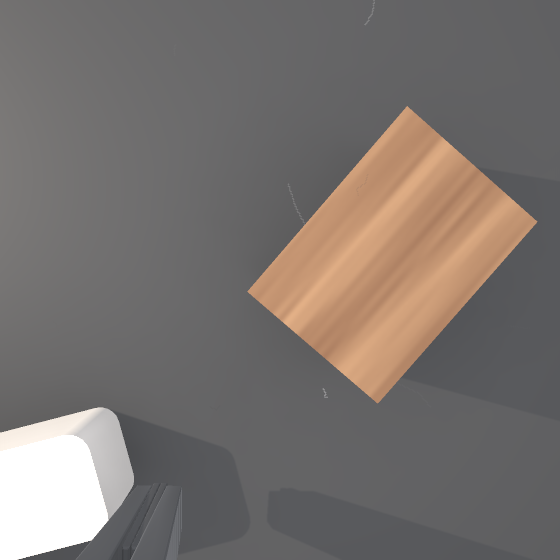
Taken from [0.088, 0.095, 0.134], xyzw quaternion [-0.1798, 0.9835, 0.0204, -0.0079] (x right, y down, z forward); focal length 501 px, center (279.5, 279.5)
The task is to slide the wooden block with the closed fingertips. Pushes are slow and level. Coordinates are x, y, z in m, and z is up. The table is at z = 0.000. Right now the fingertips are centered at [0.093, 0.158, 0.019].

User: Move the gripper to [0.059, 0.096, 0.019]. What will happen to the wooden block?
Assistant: It slides, and turns counterclockwise by about 30° (seen from above).

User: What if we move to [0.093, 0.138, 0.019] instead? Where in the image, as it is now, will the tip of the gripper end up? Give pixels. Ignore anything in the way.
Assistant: [191, 423]

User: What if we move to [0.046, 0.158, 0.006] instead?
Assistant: [338, 538]
